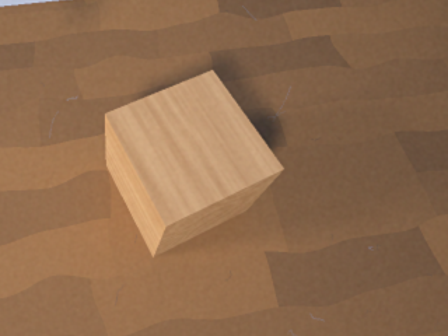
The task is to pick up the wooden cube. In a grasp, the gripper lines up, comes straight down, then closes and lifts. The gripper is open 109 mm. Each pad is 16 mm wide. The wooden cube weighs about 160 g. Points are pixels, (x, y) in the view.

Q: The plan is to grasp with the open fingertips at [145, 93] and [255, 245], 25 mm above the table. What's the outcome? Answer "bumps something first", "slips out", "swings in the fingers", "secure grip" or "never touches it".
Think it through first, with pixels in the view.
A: Way in: clear.
The fingers overlap it by 39 mm from their tips.
Width at the pads: 64 mm
Once gripped, the pads press on it head-on.
Weight: about 160 g
Center of mass: [182, 166], 11 mm horizontally from the middle of where it's gripped
The pads can hold that.
Answer: secure grip
